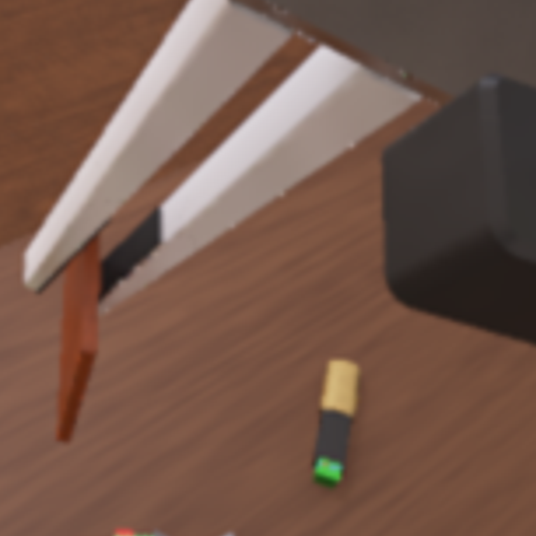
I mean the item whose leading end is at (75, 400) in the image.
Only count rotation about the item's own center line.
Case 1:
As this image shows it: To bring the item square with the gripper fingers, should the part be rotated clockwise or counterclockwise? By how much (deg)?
clockwise, 22.6°
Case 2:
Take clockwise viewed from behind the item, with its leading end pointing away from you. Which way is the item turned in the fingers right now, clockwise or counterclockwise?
clockwise
